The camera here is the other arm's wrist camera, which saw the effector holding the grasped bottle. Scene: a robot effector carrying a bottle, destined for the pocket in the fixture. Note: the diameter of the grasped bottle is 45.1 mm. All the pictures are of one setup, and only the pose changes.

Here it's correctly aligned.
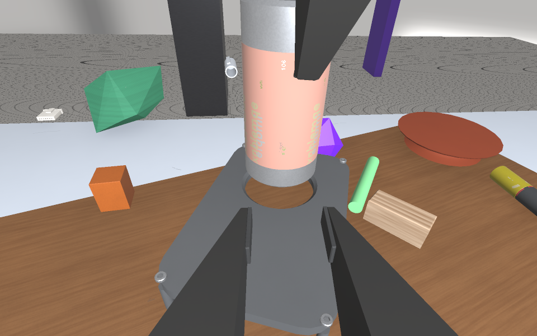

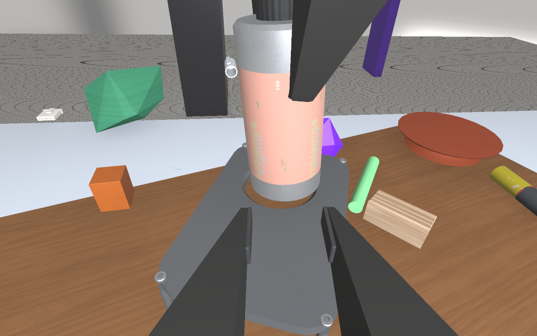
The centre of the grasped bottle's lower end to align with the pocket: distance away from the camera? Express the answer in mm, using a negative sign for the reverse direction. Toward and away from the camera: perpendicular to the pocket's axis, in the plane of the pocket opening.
3.7
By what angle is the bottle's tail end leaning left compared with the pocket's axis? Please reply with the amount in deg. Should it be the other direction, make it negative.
4
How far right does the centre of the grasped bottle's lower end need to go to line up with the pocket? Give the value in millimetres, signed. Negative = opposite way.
-3.8
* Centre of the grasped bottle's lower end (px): [285, 181]
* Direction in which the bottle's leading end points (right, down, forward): [0.05, 0.81, 0.58]

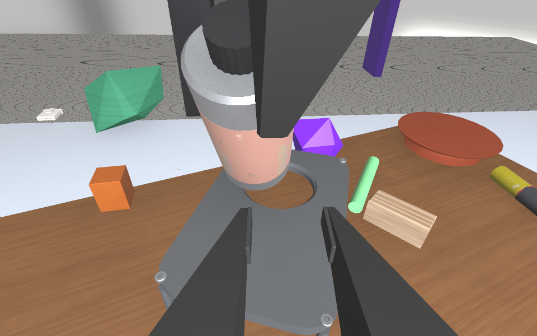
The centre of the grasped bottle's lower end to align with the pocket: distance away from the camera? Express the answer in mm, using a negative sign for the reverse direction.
-8.5
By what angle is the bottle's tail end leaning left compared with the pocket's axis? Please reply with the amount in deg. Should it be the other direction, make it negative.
2
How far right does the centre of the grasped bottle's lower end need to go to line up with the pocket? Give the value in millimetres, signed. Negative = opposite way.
15.8
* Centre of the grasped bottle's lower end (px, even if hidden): [256, 159]
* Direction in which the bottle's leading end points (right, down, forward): [0.01, 0.38, 0.93]

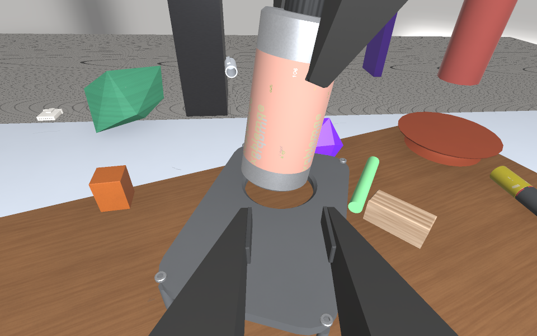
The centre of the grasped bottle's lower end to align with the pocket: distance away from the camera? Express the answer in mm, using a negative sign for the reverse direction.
-2.6
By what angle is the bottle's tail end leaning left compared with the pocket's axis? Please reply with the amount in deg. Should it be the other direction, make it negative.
-8
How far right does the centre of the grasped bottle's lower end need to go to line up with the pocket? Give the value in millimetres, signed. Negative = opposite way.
3.9
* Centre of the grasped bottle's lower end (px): [274, 173]
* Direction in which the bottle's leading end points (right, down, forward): [-0.16, 0.84, 0.52]

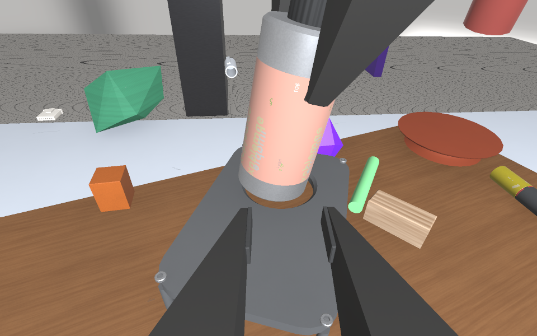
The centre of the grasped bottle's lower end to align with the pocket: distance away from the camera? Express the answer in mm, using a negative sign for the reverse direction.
2.9
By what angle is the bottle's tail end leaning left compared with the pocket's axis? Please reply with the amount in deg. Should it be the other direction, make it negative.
-9
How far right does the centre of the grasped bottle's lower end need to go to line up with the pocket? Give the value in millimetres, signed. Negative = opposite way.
5.3
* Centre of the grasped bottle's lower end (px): [271, 180]
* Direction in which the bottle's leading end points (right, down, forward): [-0.19, 0.79, 0.58]

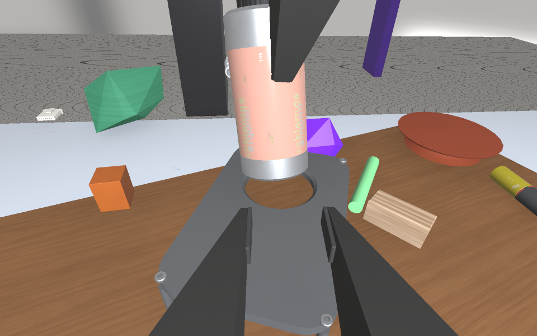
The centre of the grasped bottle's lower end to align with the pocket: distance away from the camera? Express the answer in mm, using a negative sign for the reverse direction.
-6.5
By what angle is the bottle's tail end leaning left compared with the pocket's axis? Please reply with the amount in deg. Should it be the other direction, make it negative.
7
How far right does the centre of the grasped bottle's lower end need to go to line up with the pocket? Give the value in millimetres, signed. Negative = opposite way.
3.4
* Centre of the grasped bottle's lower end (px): [275, 169]
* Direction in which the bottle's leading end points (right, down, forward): [0.08, 0.93, 0.36]

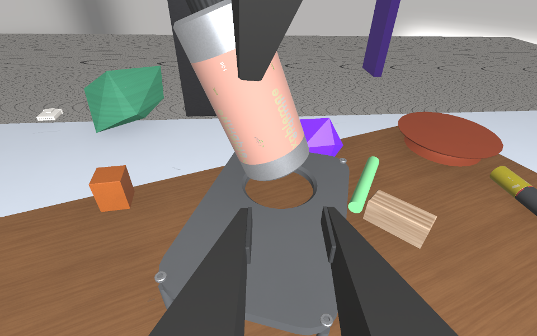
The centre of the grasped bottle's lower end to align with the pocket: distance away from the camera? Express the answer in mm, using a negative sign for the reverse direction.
-5.6
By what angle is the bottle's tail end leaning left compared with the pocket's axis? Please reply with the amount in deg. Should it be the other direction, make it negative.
22
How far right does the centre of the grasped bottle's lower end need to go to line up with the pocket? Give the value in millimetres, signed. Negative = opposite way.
2.0
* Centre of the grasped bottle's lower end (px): [277, 161]
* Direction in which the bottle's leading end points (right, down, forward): [0.34, 0.78, 0.52]

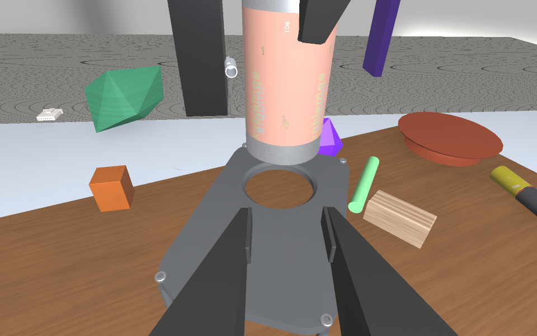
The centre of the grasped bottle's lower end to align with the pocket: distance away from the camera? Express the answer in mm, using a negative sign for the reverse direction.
-0.6
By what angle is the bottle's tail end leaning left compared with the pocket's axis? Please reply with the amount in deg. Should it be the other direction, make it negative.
0
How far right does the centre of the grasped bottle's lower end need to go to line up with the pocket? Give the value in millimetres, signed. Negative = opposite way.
-0.7
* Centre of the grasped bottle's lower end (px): [282, 147]
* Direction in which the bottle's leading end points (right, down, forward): [-0.03, 0.80, 0.60]
